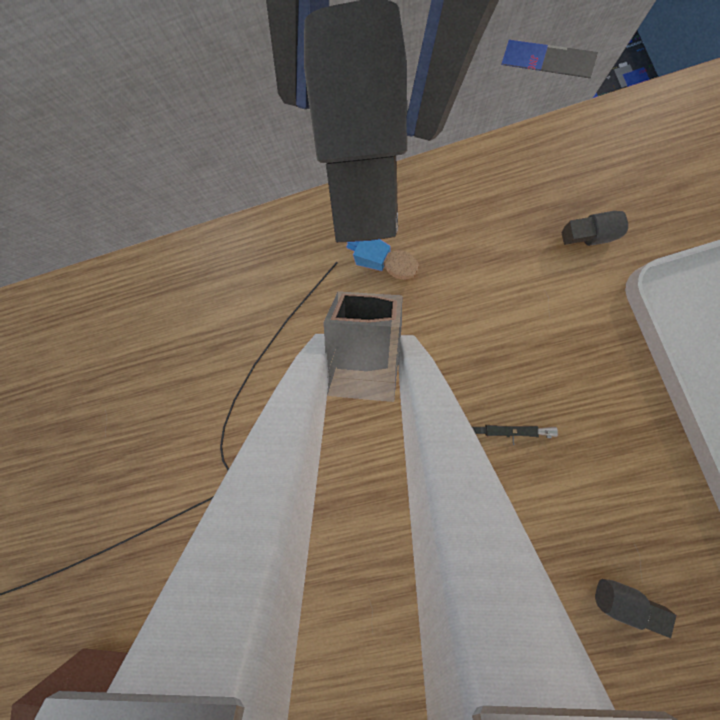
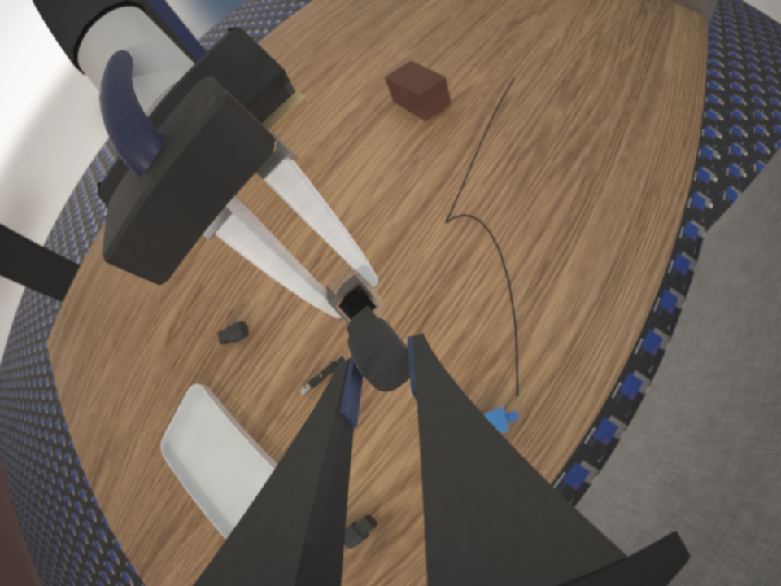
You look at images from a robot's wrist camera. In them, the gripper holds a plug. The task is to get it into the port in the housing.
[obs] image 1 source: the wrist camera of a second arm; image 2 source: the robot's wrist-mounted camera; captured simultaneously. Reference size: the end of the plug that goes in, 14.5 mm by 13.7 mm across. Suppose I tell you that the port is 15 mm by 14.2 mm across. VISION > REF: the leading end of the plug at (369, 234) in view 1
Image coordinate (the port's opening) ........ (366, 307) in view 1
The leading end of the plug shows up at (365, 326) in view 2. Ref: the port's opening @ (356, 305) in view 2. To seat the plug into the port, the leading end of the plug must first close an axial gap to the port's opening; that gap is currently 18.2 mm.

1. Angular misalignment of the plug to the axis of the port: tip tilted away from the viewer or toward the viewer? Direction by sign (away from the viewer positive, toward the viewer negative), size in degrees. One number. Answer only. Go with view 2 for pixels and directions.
2.3
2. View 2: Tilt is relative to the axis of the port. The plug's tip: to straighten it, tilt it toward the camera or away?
Toward, by 2.3°.
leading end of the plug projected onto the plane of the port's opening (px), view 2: (359, 308)
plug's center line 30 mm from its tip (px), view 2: (383, 359)
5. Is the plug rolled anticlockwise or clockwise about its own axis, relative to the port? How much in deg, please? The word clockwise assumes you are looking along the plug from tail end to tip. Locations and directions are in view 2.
clockwise, 1.7°
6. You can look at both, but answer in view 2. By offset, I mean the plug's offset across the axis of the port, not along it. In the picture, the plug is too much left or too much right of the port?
Too much right
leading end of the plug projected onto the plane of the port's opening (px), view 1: (366, 303)
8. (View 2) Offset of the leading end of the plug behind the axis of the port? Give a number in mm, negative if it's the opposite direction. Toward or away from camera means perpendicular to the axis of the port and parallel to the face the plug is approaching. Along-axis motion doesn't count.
2.4
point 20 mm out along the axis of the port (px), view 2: (361, 324)
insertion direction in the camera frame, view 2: [-0.21, -0.37, 0.91]
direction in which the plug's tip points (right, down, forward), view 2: [-0.30, -0.30, 0.91]
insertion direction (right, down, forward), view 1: [-0.02, 0.83, 0.56]
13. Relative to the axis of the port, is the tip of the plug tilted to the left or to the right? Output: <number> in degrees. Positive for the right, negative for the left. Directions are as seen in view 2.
-5.8
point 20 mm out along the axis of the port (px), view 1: (368, 228)
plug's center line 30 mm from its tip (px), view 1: (357, 71)
